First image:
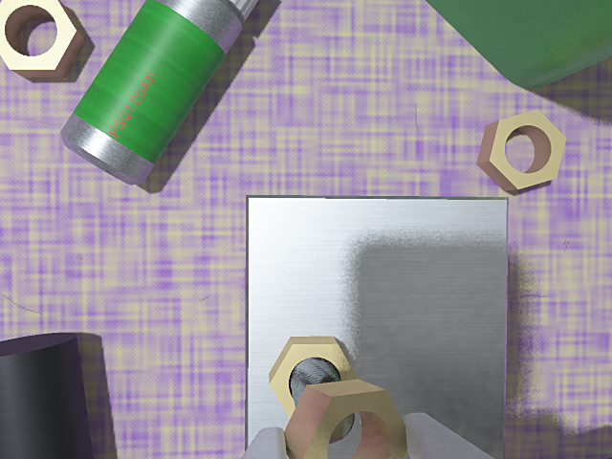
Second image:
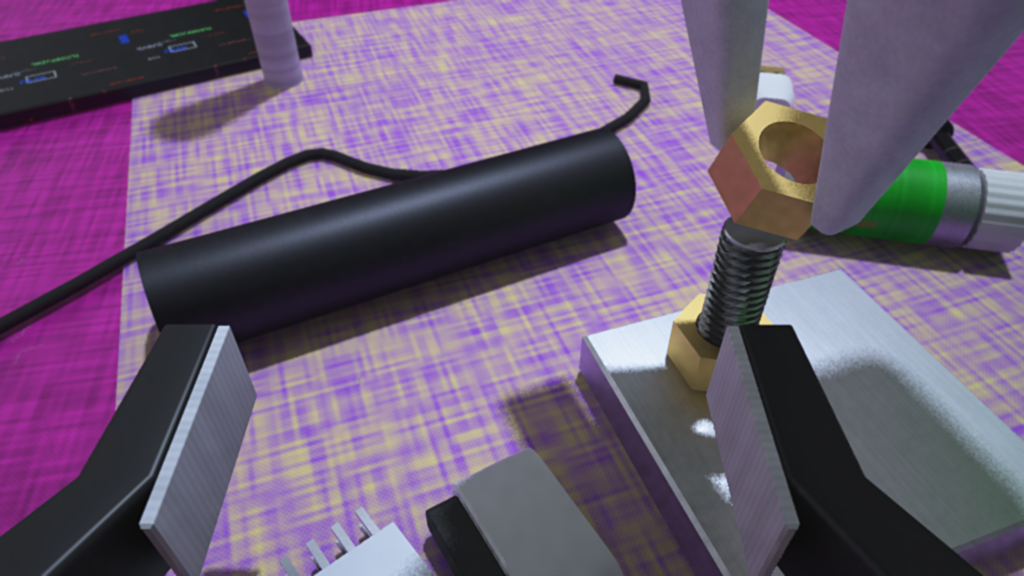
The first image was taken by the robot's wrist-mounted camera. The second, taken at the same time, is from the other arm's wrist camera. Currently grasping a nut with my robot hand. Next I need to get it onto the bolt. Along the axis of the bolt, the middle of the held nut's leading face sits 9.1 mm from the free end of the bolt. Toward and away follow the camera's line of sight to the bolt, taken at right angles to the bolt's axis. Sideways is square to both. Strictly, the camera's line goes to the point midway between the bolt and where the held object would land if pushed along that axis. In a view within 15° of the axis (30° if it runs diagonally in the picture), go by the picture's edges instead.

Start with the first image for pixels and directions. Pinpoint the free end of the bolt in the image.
x=326, y=416
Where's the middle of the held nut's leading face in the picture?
x=332, y=432
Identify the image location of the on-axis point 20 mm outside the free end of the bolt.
x=339, y=453
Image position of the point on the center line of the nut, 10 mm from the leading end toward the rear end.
x=359, y=448
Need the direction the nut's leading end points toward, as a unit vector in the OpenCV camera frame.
[-0.44, 0.02, 0.90]
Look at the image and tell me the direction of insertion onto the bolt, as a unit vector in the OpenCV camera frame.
[-0.08, -0.02, 1.00]
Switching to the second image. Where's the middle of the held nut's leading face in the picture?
x=766, y=188
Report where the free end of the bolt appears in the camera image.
x=755, y=229
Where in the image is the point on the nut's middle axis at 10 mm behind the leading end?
x=795, y=152
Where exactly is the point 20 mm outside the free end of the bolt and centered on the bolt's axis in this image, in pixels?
x=782, y=133
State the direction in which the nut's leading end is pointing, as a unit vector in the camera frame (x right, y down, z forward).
[-0.16, 0.47, 0.87]
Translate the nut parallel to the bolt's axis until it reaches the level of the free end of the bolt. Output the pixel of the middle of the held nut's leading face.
x=754, y=229
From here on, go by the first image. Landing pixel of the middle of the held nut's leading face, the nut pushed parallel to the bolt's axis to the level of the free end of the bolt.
x=327, y=417
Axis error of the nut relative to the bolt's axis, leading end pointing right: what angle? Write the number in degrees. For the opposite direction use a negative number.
-21
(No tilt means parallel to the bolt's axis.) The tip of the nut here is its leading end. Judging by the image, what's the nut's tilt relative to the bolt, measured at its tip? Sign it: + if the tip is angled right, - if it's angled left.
-21°
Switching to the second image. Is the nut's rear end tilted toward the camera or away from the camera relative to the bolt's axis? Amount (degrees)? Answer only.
14° toward
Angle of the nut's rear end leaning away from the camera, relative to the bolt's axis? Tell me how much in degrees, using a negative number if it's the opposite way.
-14
